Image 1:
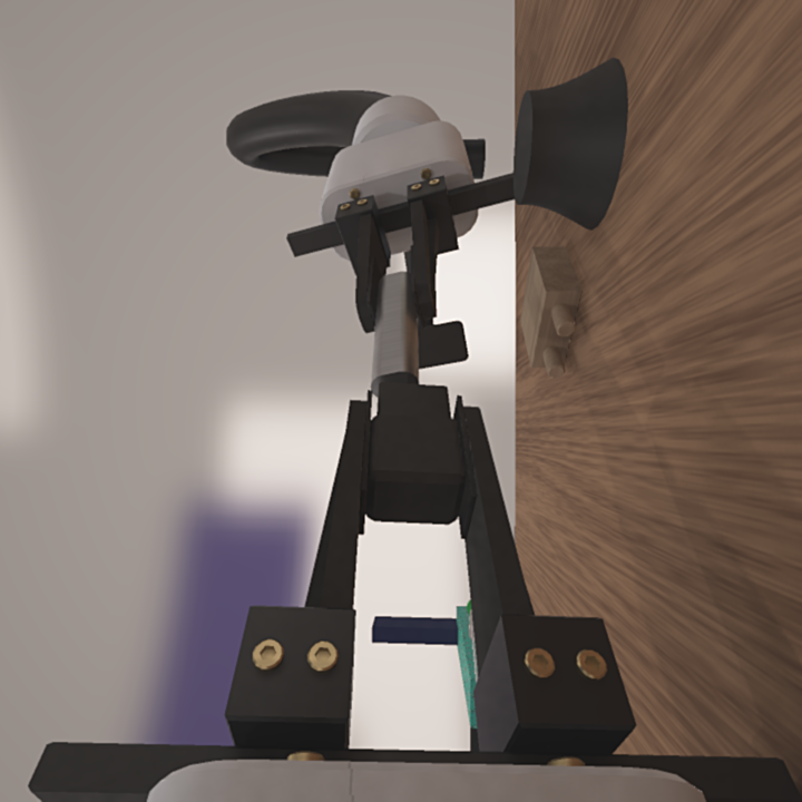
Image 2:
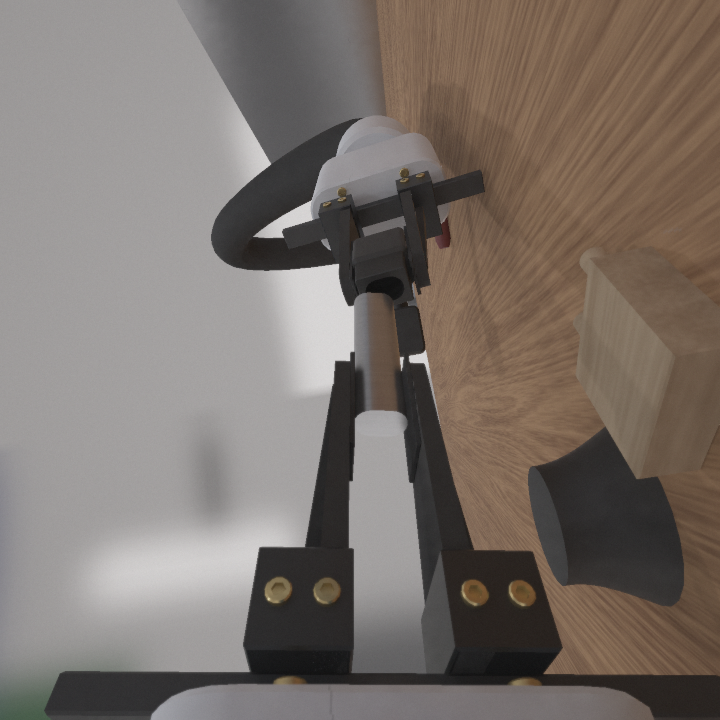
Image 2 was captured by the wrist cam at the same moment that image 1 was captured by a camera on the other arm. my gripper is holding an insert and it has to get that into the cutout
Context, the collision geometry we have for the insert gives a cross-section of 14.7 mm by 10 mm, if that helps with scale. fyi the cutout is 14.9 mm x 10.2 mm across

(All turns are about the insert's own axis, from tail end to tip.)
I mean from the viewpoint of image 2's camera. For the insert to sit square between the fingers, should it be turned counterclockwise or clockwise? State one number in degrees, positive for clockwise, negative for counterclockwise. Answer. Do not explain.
0
